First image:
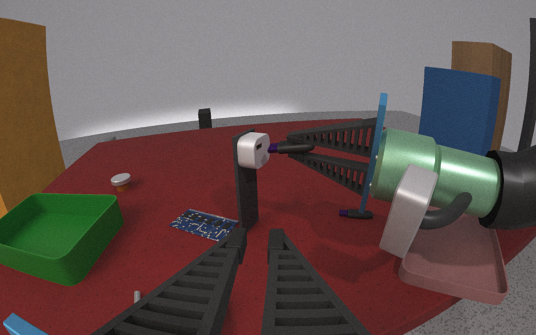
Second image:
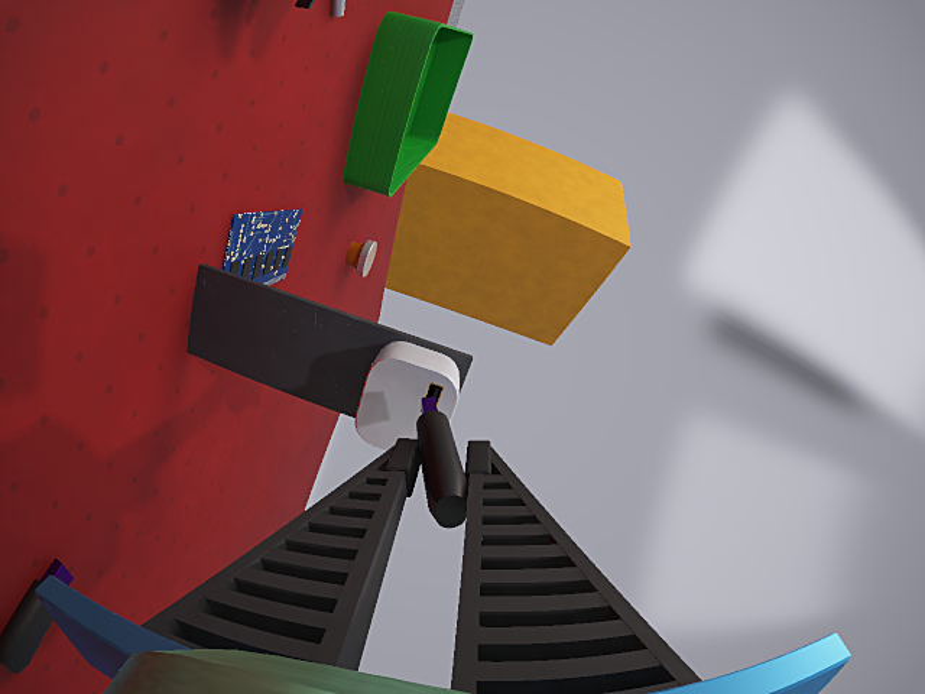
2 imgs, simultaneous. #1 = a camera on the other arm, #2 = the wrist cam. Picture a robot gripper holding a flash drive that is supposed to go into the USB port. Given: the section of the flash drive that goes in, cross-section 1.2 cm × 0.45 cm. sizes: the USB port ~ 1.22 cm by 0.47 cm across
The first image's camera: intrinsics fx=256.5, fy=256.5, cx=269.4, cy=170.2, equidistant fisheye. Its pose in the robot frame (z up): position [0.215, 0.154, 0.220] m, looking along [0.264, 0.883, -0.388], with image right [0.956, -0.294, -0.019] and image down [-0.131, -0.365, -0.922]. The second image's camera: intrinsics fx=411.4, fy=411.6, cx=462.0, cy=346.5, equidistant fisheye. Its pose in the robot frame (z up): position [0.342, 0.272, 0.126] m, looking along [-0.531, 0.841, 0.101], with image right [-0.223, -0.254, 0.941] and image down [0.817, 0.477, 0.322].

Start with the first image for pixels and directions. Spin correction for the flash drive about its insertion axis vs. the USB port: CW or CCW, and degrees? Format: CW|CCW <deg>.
CW 21

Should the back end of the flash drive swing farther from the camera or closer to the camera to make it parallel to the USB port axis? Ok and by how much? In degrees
Farther, 3°

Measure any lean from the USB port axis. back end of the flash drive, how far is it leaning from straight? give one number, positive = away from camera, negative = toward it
-3°

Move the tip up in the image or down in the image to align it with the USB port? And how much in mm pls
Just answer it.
Up, 0.7 mm

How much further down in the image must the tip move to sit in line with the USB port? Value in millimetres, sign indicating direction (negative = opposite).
-0.7

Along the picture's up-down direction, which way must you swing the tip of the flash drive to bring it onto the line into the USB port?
Upward

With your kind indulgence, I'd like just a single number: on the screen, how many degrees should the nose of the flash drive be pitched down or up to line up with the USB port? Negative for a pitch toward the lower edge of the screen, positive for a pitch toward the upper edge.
+11°
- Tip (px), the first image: [269, 148]
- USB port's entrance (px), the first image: [259, 146]
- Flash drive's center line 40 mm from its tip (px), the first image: [305, 145]
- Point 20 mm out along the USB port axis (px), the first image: [276, 148]
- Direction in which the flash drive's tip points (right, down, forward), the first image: [-0.89, 0.04, 0.45]
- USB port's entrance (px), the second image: [431, 399]
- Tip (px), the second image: [428, 412]
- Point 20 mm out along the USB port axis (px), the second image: [427, 424]
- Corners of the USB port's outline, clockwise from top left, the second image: [430, 383], [442, 387], [432, 415], [420, 411]
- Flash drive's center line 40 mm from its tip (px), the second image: [445, 489]
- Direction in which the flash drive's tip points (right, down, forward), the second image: [-0.18, -0.36, 0.91]
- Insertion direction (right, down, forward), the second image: [0.00, -0.29, 0.96]
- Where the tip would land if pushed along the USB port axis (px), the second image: [430, 397]
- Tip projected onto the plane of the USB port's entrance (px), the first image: [258, 147]

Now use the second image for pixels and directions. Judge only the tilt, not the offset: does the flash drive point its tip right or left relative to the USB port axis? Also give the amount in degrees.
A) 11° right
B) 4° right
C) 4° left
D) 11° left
D
